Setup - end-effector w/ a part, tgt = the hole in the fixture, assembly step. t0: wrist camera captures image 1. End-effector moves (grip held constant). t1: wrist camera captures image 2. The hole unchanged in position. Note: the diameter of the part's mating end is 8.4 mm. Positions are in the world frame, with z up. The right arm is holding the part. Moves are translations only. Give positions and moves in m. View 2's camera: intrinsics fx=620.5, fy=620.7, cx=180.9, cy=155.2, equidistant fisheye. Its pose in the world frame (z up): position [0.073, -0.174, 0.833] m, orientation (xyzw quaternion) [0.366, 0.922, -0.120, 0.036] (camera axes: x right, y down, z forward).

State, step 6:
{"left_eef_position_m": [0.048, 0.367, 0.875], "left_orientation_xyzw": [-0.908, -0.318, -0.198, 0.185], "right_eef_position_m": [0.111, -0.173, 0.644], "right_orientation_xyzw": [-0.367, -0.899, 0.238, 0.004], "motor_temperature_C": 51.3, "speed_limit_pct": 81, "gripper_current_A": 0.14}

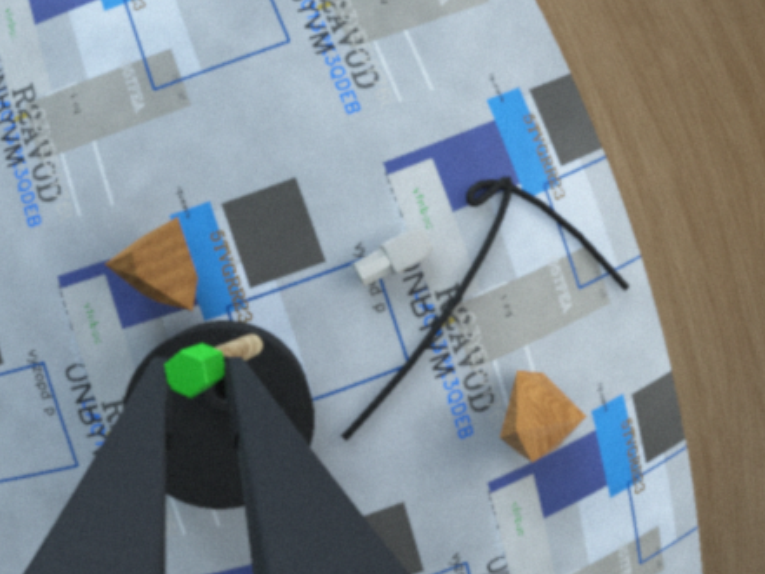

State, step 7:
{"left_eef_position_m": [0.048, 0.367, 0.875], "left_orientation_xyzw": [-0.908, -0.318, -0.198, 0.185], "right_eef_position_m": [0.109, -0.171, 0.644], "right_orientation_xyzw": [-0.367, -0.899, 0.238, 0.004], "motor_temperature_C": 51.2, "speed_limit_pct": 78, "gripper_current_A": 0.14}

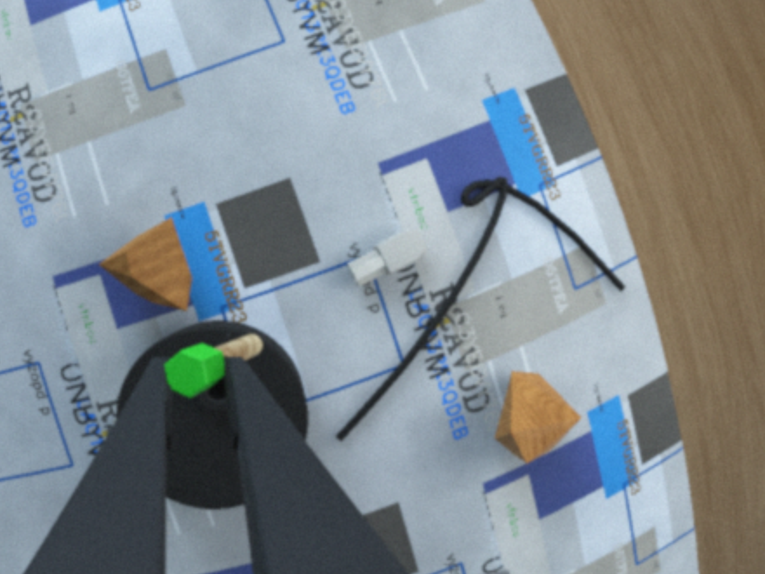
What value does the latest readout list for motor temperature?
51.2 C
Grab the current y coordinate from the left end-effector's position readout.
0.367 m
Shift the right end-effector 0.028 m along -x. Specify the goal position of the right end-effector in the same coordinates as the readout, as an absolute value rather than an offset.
[0.081, -0.171, 0.644]
